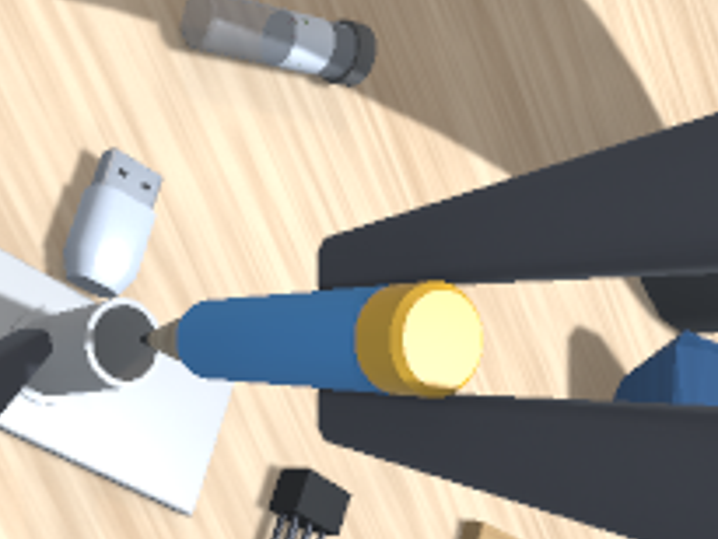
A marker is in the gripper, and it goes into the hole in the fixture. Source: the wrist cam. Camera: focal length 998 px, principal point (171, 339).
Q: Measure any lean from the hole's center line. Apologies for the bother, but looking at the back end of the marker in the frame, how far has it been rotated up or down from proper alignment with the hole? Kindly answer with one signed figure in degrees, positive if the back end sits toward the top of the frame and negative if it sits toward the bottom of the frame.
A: -4°
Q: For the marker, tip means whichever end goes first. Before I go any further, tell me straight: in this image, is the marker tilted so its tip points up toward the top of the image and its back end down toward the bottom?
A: Yes
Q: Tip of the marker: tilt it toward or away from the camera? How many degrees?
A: Toward, 11°
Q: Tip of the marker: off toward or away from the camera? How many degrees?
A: Away, 11°
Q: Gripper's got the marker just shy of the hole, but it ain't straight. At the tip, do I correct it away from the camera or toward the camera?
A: Toward
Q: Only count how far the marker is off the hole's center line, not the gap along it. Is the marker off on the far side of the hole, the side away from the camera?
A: No
